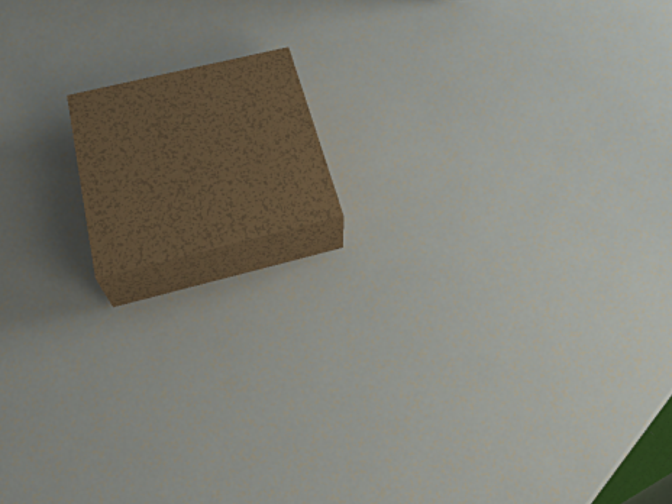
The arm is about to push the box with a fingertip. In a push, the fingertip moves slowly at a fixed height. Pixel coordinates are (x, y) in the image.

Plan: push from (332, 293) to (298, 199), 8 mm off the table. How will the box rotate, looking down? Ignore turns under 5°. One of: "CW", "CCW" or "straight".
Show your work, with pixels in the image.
In the image, it goes mostly up.
The center of mass is at (204, 171). Projected to the push's height, it's at (207, 180).
The push's line passes right of the center of mass.
Pushing up, right of the center of mass, turns it counterclockwise.
Answer: CCW
